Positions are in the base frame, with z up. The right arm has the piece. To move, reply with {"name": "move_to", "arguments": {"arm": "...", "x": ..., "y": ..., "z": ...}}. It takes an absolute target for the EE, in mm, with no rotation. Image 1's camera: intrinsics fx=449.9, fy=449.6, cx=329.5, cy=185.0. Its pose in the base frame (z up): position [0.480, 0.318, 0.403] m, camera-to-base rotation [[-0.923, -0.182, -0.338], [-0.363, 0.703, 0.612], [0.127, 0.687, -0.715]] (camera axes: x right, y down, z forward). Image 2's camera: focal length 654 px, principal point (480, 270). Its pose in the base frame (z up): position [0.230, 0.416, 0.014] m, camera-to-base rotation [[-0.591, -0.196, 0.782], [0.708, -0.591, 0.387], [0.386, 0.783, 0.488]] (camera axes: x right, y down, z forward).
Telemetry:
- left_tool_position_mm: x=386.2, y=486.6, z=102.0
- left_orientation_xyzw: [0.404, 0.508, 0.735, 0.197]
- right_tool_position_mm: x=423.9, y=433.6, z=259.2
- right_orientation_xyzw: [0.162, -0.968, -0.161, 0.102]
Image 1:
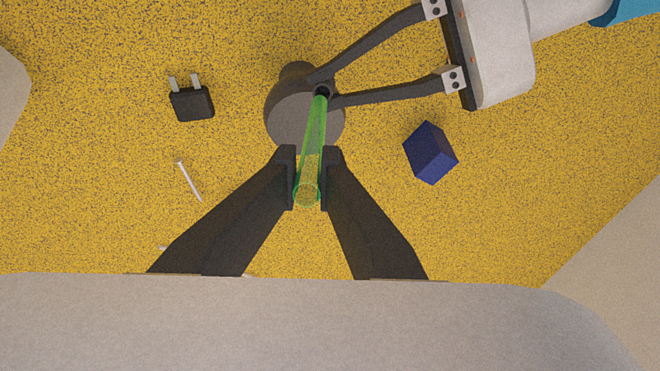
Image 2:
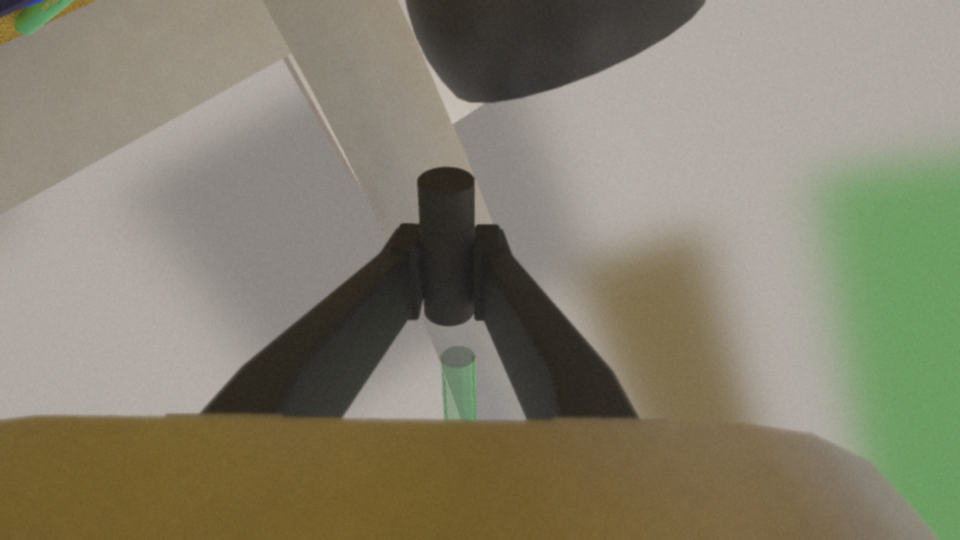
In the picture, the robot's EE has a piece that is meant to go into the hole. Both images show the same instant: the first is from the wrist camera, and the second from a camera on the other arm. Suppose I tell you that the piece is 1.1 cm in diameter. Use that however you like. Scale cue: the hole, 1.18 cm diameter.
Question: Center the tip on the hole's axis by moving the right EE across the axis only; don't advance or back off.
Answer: {"name": "move_to", "arguments": {"arm": "right", "x": 424.4, "y": 431.3, "z": 258.4}}

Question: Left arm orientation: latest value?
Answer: [0.404, 0.508, 0.735, 0.197]

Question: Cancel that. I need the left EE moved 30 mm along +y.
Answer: {"name": "move_to", "arguments": {"arm": "left", "x": 386.2, "y": 516.6, "z": 102.0}}
